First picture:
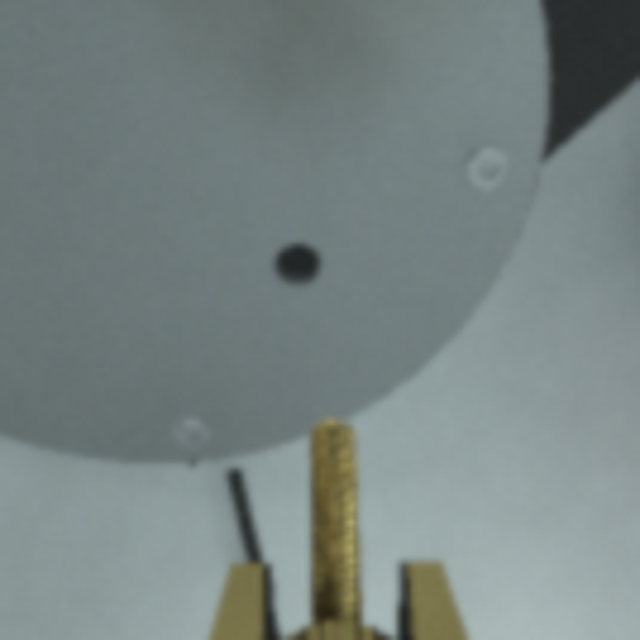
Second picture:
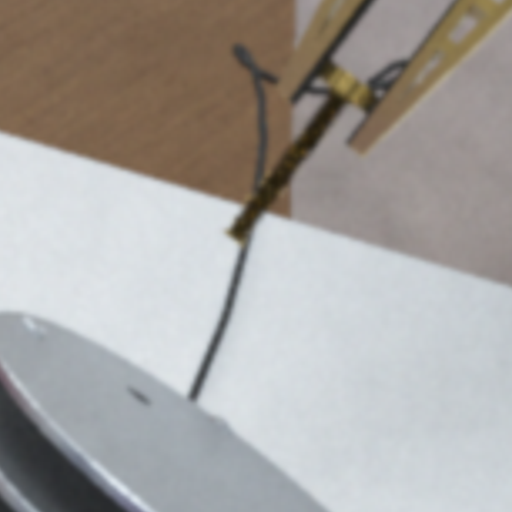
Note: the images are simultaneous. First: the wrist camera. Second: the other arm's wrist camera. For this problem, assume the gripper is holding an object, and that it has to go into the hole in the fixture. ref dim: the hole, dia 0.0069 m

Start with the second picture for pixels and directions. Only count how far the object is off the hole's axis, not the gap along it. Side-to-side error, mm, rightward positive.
-4 mm
